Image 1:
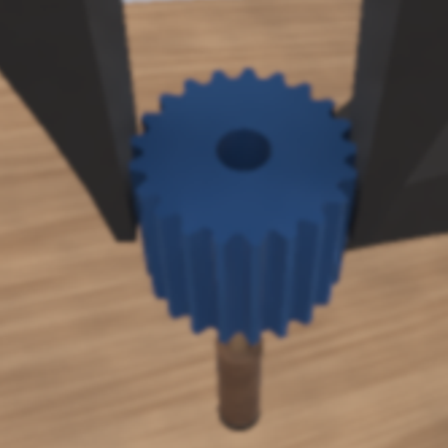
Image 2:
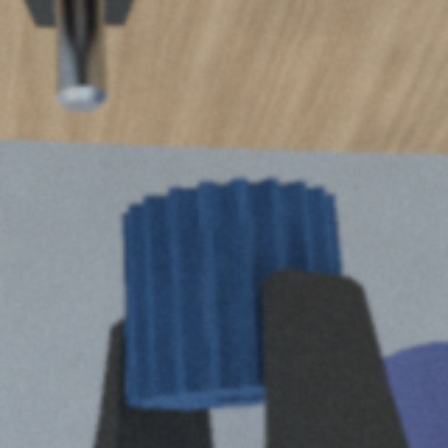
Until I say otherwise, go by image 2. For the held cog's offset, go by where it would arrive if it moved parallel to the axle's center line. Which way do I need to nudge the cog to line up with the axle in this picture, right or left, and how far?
Left, 17.2 mm
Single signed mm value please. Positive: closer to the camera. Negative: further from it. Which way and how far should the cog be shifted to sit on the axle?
12.1
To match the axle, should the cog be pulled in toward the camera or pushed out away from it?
Pulled in
